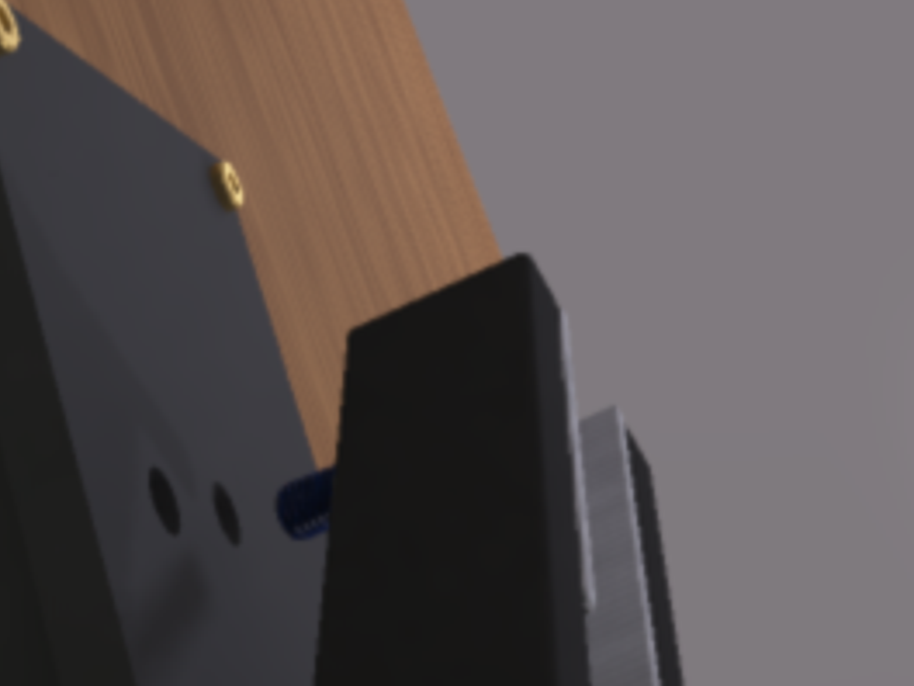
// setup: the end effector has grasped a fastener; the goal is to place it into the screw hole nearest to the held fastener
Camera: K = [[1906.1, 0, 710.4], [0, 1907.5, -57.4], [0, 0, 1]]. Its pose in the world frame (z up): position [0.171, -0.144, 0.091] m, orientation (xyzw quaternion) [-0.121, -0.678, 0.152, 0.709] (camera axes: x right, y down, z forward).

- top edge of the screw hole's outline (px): (215, 482)

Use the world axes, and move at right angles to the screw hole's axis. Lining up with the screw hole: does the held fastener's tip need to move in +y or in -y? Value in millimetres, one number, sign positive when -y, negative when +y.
1.9
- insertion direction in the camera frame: [-0.92, 0.38, -0.05]

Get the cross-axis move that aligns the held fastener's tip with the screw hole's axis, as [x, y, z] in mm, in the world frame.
[-3.5, -1.9, 0.0]

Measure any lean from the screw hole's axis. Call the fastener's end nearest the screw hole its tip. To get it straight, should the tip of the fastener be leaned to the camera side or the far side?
Lean it 20° to the camera side.
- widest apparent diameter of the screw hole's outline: 68 px
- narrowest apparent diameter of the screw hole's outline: 19 px

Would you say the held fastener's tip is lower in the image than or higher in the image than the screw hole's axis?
lower

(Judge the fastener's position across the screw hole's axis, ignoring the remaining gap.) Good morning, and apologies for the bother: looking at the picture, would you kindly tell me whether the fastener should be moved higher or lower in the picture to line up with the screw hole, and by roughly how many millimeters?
Higher, by 2.4 mm

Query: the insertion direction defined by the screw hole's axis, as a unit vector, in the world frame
[0.00, 0.00, -1.00]

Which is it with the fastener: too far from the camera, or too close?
Too close to the camera, 3.1 mm.

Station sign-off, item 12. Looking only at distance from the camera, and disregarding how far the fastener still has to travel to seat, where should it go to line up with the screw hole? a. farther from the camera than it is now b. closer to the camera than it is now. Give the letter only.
a
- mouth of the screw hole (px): (226, 514)

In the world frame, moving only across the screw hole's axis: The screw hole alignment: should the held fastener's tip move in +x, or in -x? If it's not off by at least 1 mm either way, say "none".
-x
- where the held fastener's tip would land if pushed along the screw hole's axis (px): (226, 540)
